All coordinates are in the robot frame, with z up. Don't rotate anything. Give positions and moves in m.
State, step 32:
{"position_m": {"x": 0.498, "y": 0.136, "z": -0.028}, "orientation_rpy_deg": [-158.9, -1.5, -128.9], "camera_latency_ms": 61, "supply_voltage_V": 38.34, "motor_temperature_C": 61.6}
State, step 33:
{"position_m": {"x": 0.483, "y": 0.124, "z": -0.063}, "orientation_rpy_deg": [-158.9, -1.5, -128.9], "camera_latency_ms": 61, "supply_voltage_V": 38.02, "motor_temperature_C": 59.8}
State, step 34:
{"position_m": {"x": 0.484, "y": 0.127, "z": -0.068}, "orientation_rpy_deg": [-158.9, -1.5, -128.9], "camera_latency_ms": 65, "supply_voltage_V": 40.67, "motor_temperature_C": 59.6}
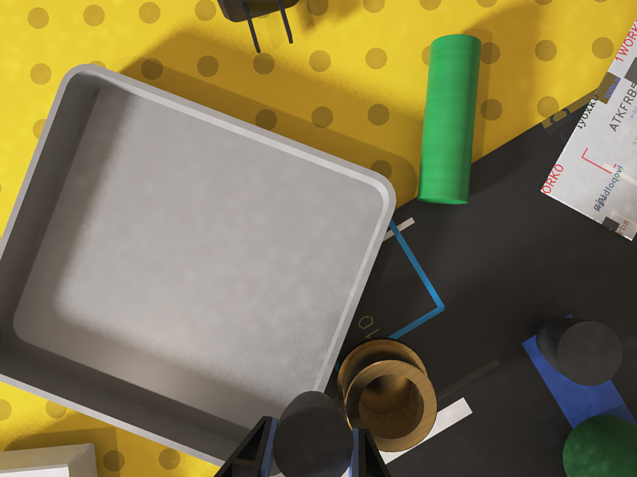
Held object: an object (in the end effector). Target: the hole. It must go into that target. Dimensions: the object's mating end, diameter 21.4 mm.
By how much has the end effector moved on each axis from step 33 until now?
{"x": 0.001, "y": 0.003, "z": -0.005}
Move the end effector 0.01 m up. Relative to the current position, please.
{"x": 0.000, "y": 0.000, "z": 0.010}
